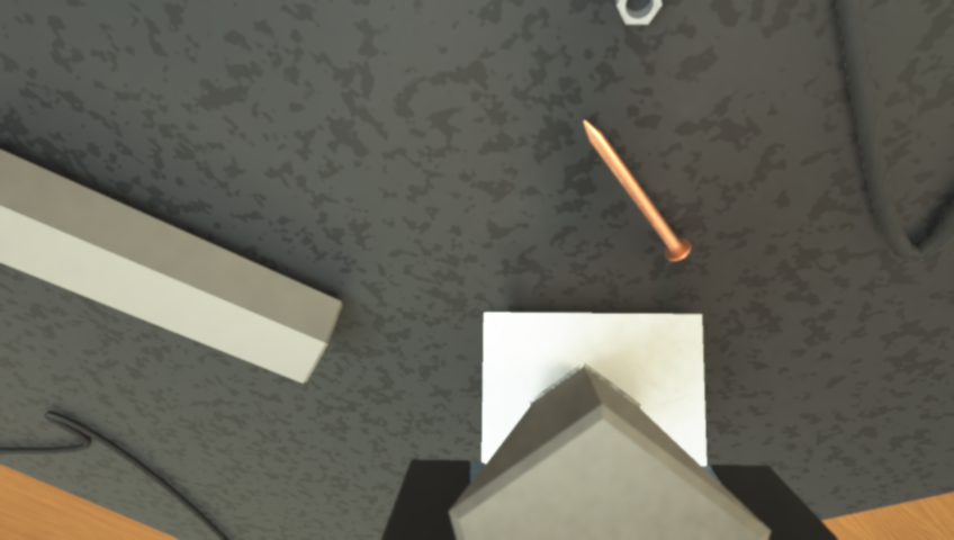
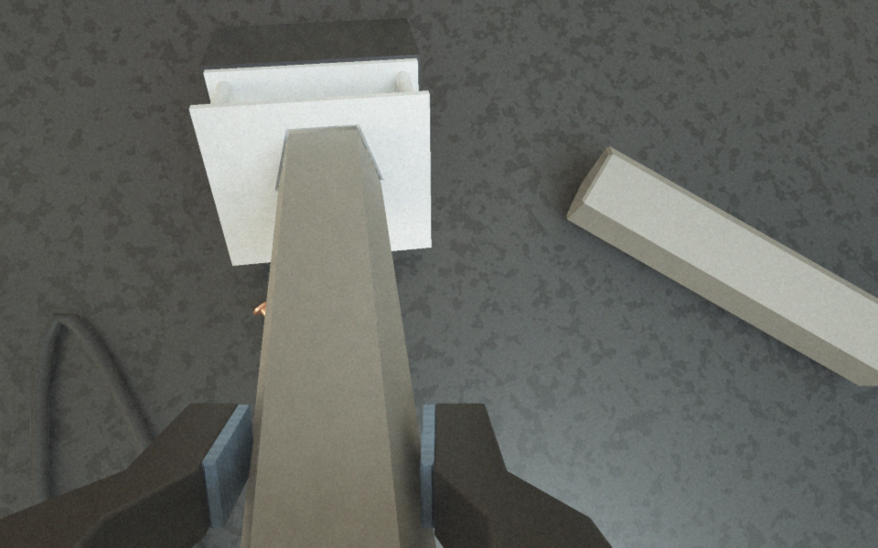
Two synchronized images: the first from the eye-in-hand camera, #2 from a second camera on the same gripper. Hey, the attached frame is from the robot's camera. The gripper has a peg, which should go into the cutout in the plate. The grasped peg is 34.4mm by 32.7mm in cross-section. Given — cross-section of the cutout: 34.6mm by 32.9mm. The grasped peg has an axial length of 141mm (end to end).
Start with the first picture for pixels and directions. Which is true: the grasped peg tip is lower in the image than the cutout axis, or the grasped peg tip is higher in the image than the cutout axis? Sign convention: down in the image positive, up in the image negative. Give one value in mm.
0.0
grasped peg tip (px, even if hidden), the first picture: [584, 421]
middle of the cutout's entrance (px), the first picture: [584, 420]
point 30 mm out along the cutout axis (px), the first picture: [585, 433]
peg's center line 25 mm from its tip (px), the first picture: [585, 431]
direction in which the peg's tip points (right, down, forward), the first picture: [0.16, 0.12, 0.98]
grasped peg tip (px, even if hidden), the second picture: [328, 170]
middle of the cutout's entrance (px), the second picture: [328, 170]
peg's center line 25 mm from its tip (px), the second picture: [329, 211]
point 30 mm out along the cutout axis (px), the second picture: [329, 220]
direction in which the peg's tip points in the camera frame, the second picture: [-0.15, -0.62, 0.77]
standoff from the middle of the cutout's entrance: 0.2 mm
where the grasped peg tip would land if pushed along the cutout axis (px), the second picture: [328, 170]
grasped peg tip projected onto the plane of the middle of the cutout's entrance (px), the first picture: [584, 420]
